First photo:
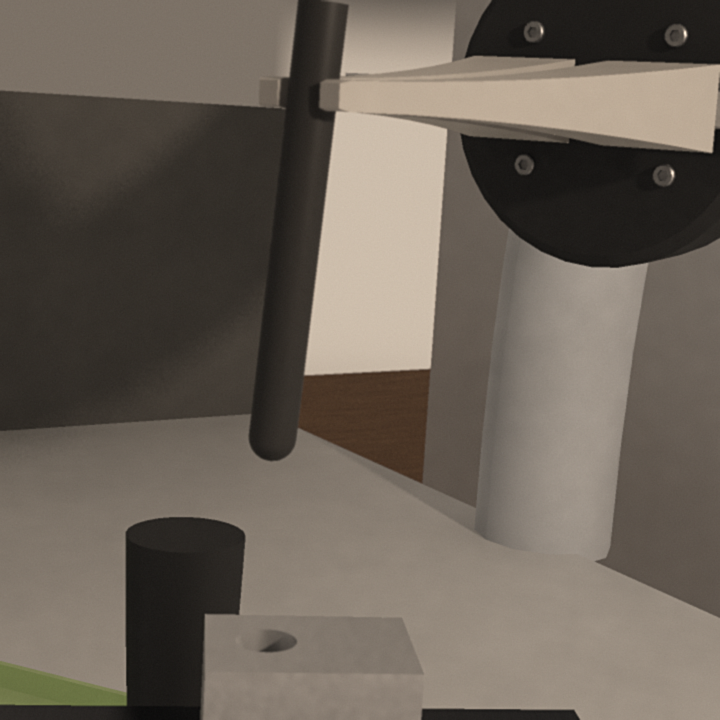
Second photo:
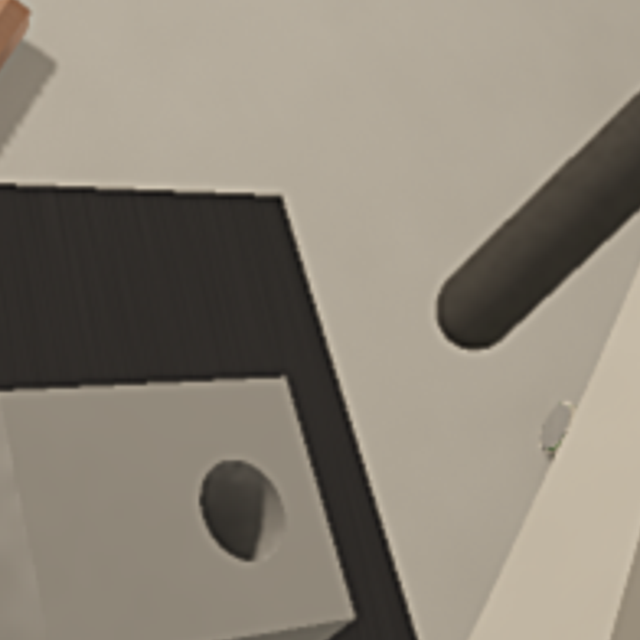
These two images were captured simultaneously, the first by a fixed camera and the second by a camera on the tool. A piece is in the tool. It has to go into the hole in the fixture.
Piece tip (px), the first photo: [269, 459]
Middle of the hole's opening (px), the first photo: [266, 640]
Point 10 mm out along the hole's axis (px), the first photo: [269, 584]
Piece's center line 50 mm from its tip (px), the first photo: [305, 157]
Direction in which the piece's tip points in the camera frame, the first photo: [-0.13, 0.97, 0.20]
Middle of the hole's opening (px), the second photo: [243, 509]
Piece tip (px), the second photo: [453, 330]
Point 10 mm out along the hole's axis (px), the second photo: [305, 458]
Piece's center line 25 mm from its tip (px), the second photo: [613, 176]
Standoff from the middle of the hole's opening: 31.9 mm
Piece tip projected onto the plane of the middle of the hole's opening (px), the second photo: [248, 498]
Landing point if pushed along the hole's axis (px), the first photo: [260, 642]
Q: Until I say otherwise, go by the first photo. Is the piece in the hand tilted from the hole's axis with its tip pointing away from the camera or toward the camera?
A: Away
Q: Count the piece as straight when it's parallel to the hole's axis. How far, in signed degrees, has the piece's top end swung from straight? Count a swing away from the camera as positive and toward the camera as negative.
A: -2°
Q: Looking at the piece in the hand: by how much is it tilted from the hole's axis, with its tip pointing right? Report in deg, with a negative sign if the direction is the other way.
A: -4
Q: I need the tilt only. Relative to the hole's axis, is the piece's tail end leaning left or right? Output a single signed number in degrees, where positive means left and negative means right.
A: -4
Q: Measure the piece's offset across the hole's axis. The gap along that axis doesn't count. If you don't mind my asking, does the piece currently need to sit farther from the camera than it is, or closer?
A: farther
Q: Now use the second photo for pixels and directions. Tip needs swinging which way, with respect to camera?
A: Toward the camera.
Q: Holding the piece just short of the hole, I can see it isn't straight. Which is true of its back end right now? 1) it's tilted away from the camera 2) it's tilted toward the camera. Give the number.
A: 2
